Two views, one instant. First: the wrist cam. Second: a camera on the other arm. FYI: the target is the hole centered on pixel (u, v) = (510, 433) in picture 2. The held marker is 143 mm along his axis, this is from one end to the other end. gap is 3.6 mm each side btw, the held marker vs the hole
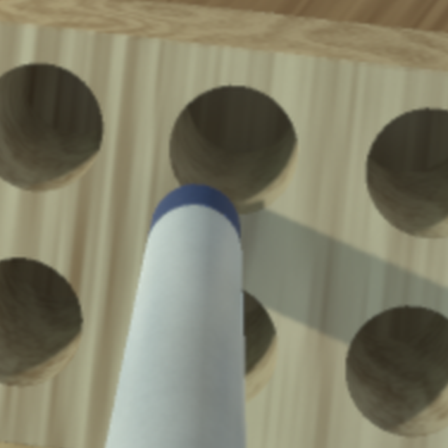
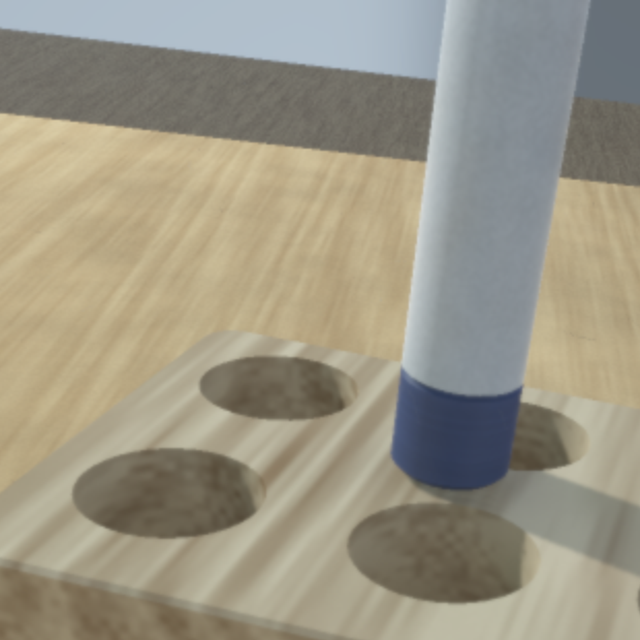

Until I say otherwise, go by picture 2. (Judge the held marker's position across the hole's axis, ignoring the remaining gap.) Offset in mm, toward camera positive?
13 mm
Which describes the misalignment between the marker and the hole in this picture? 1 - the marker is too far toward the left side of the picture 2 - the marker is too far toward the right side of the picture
1
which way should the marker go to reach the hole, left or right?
right
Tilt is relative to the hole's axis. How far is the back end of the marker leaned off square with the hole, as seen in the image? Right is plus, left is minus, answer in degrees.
2°
